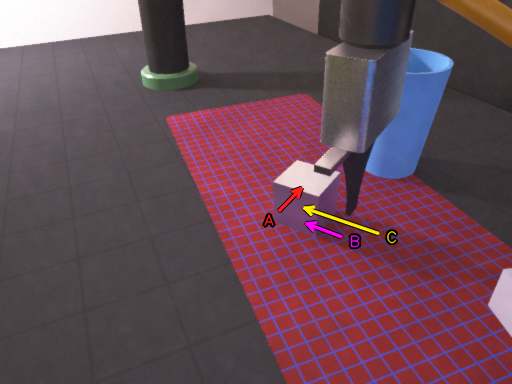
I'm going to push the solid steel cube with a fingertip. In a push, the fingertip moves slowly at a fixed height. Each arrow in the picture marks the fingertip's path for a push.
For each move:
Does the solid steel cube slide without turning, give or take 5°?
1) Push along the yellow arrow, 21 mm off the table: No.
